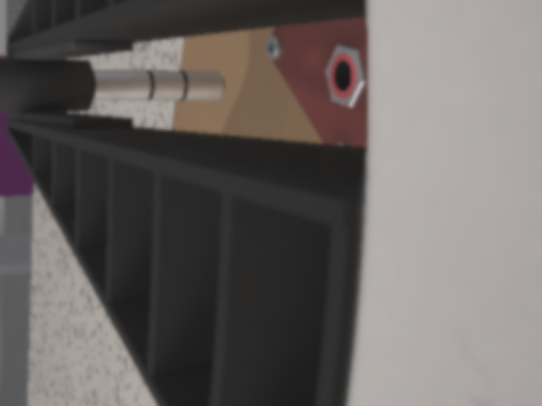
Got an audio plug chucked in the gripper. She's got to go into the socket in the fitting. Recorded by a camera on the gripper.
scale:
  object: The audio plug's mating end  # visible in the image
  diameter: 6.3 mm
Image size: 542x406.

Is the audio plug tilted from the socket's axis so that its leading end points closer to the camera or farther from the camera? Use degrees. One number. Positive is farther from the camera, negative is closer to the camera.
-2
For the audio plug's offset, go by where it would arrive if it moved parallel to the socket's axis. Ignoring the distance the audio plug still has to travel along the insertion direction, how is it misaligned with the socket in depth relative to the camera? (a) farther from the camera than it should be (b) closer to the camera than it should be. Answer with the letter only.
a
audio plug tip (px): [220, 85]
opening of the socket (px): [342, 75]
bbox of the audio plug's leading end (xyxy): [216, 74, 225, 95]
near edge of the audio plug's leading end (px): [225, 85]
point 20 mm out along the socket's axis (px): [265, 75]
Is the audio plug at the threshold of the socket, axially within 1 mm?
no
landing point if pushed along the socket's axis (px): [313, 85]
